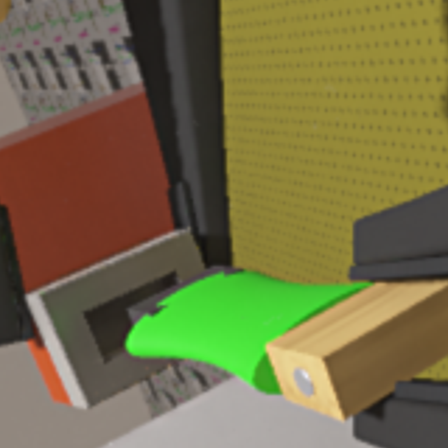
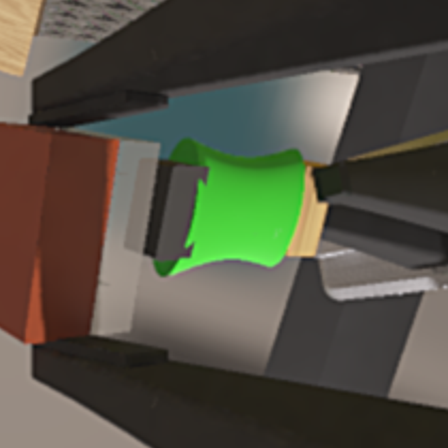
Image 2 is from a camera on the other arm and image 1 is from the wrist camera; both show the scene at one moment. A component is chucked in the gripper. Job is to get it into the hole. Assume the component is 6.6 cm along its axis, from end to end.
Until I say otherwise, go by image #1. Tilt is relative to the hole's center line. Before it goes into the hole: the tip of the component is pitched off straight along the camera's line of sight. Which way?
Toward the lens
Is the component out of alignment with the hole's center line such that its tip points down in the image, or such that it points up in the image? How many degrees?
Up, 5.5 deg
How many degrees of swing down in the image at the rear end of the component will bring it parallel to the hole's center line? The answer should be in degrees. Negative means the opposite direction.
-5.5
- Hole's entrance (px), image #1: (141, 316)
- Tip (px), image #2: (147, 208)
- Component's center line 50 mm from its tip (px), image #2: (277, 207)
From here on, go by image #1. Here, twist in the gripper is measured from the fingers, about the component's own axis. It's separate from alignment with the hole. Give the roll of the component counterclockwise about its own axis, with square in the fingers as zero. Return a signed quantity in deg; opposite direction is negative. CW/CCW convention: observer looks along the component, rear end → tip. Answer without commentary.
25.8
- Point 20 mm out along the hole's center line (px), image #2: (174, 224)
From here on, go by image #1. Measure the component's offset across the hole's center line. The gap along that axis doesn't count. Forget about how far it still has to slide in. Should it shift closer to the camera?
Yes
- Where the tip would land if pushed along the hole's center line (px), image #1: (155, 309)
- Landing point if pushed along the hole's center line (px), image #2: (104, 208)
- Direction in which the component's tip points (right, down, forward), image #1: [-0.52, -0.09, 0.85]
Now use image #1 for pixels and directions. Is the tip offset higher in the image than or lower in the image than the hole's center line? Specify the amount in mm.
Higher, 1.1 mm
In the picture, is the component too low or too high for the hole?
It's too high in the picture.
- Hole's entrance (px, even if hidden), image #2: (101, 224)
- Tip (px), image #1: (178, 308)
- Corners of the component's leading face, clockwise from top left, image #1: (127, 308), (210, 267), (225, 308), (145, 350)
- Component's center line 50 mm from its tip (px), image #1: (330, 334)
